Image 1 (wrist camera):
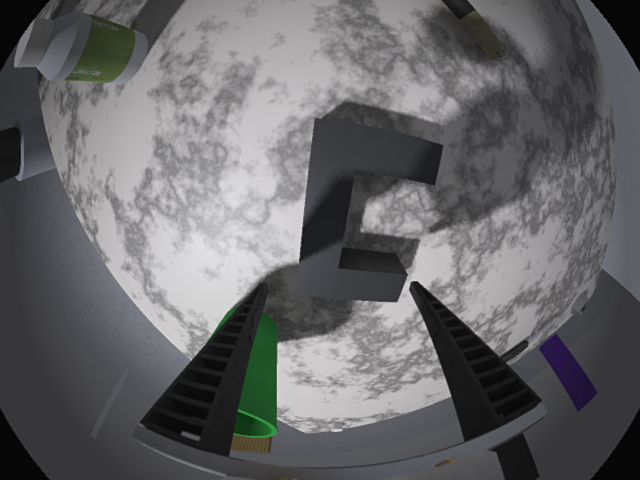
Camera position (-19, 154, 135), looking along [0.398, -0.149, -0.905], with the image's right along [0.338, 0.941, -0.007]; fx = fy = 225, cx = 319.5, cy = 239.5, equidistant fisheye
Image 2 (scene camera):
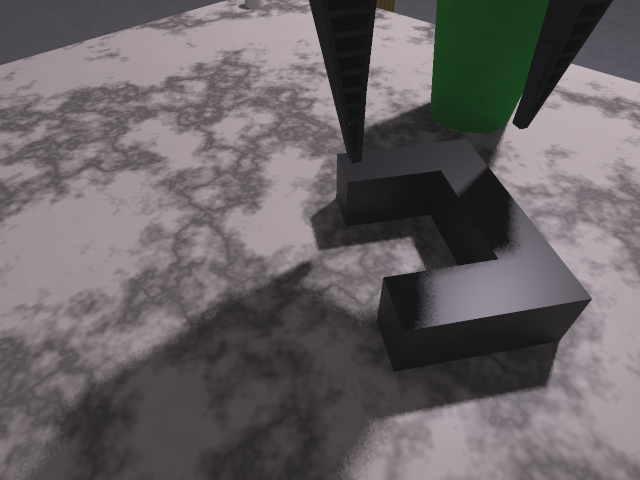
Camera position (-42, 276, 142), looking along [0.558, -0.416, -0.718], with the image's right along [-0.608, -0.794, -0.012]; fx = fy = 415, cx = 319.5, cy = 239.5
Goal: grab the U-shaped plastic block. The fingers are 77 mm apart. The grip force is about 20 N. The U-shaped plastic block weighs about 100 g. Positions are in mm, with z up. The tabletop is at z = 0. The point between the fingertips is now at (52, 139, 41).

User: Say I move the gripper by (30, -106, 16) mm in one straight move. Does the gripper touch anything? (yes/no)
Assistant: yes
